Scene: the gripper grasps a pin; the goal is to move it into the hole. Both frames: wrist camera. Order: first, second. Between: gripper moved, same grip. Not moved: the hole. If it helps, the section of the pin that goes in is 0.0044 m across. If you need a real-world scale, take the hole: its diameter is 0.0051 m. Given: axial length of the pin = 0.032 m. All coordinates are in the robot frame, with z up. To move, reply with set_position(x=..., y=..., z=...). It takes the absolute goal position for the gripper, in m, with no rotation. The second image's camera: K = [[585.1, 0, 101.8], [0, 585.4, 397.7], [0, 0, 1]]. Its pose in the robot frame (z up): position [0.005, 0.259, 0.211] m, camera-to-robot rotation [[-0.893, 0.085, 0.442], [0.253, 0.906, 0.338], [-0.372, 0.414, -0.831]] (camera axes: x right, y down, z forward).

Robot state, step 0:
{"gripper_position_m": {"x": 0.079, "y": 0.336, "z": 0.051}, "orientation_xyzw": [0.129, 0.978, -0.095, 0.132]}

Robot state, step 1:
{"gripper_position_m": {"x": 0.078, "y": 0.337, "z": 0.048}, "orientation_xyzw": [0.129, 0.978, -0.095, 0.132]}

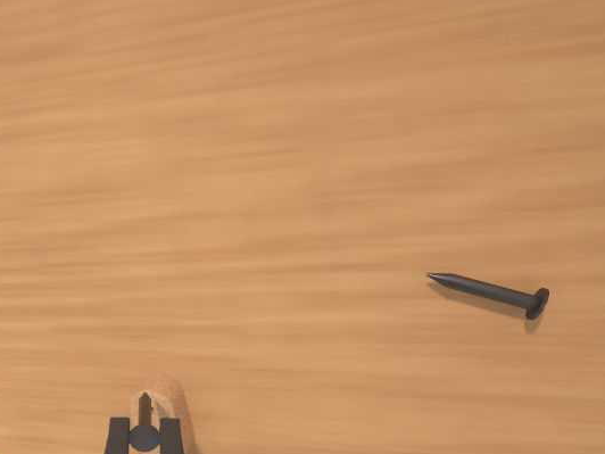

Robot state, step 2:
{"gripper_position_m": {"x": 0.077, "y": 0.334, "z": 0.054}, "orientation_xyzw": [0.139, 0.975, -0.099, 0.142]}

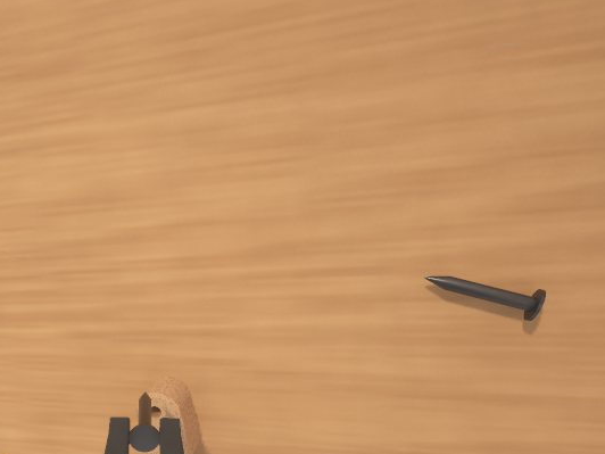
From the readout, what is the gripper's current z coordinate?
0.054 m
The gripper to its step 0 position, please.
set_position(x=0.079, y=0.336, z=0.051)
